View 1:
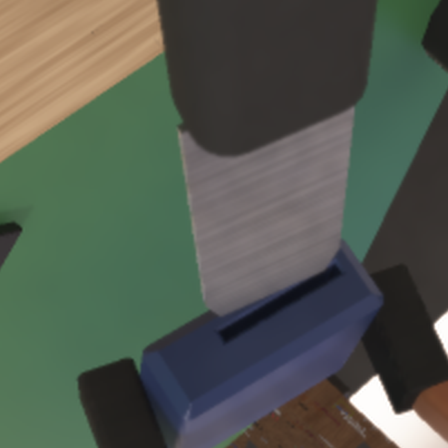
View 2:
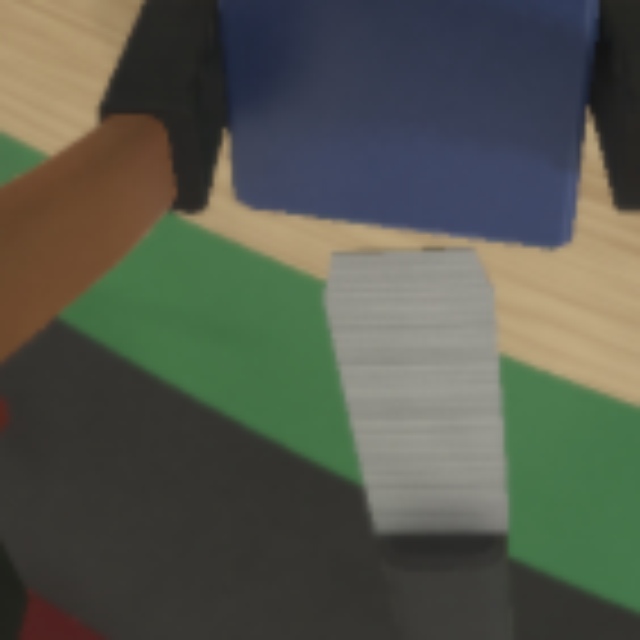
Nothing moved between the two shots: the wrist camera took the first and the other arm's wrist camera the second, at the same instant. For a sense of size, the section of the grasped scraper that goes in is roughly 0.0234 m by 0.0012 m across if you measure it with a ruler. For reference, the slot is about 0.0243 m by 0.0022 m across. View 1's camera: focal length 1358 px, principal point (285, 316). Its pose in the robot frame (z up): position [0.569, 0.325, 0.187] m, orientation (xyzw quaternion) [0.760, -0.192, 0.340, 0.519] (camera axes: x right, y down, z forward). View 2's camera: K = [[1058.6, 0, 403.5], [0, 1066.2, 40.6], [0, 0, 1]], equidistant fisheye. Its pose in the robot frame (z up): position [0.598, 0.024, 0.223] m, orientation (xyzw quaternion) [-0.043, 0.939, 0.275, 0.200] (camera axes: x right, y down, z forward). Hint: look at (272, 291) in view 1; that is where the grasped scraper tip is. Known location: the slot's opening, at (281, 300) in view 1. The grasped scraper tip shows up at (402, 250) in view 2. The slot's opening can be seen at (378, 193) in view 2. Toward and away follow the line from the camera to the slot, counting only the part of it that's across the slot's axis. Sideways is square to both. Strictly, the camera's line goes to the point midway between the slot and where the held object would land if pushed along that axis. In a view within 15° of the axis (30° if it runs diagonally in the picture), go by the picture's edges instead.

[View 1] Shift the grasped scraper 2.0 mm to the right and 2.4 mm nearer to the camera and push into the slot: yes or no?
No. That move goes the wrong way. Swing the grasped scraper's tail end 8 degrees to the right, pivoting on its tip. Twist it 8 degrees anticlockwise, as seen from its tail end. Shift the grasped scraper 2.0 mm to the right and 2.4 mm further from the camera. Then guide it straight in.
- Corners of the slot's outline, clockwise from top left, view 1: (218, 330), (335, 262), (342, 272), (225, 340)
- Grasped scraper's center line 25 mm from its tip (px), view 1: (271, 232)
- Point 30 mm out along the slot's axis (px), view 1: (308, 236)
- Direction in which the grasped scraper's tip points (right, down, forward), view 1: [0.00, 0.34, 0.94]
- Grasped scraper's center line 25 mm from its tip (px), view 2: (420, 375)
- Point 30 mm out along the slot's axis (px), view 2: (378, 363)
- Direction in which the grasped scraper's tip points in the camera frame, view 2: [-0.10, -0.86, -0.51]
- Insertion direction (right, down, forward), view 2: [0.01, -0.89, -0.45]
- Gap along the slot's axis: 8.8 mm
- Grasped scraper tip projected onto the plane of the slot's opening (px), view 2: (403, 195)
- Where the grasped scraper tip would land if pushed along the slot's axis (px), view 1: (265, 308)
